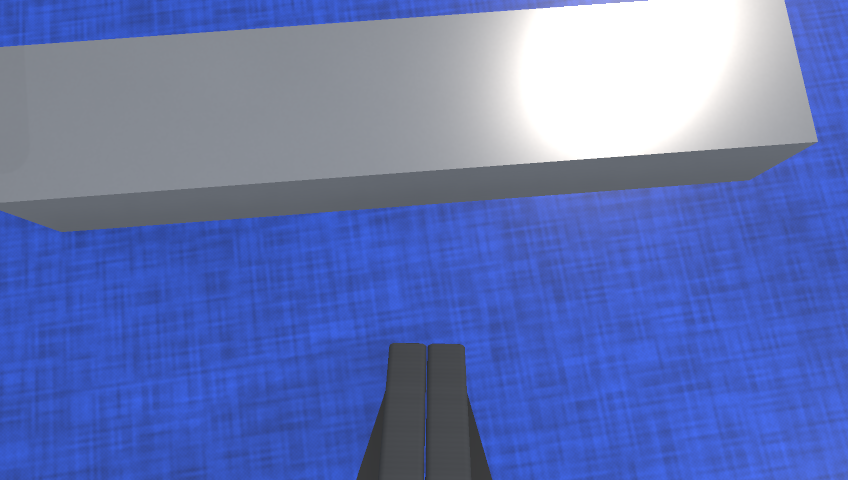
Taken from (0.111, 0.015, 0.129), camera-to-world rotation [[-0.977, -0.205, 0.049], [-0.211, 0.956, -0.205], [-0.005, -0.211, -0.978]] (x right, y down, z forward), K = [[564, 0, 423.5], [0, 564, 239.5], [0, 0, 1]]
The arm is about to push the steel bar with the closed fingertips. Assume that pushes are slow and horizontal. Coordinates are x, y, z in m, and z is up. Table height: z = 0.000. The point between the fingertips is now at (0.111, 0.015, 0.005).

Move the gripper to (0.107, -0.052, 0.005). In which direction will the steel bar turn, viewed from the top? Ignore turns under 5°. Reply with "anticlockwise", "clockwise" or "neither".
anticlockwise
